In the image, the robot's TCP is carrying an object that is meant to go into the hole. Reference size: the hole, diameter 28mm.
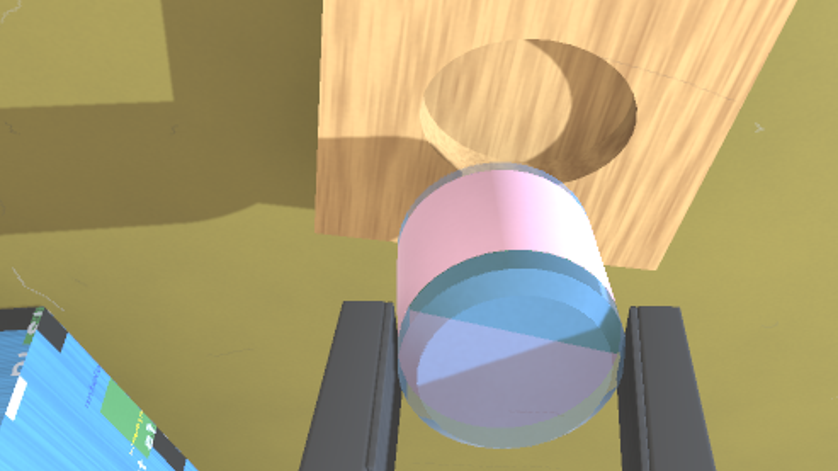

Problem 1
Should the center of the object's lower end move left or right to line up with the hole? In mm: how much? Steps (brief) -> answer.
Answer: Leading end at (493,239), hole at (528,119)
Gap along the axis ≈ 10.5 mm
Pushed straight in, it lands at (495,177)
Its miss has a component of 32.2 px left
Scale that way ≈ 7.46 px/mm
Offset = 32.2 / 7.46 = 4.3 mm
Answer: 4.3 mm right
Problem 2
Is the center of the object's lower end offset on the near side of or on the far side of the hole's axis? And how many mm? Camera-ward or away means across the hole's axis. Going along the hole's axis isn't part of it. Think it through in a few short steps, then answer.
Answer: Leading end at (493,239), hole at (528,119)
Gap along the axis ≈ 10.5 mm
Pushed straight in, it lands at (495,177)
Its miss has a component of 58.8 px to the far side
Scale that way ≈ 4.9 px/mm
Offset = 58.8 / 4.9 = 12.0 mm
Answer: 12.0 mm to the far side
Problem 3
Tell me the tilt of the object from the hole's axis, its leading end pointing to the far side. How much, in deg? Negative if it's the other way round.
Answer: 21
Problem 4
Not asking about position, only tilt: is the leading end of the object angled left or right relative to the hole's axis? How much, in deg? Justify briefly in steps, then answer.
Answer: Leading end at (493,239)
20 mm back along its center line: (508,334)
If it were straight, that would be at (490,376)
The difference has a component of 18.7 px right
At about 8.58 px/mm, that's 18.7 / 8.58 = 2.2 mm
Its rear end leans asin(2.2 / 20) = 6° that way, so its leading end points left
Answer: 6° left
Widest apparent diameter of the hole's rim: 216 px
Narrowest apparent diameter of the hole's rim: 147 px
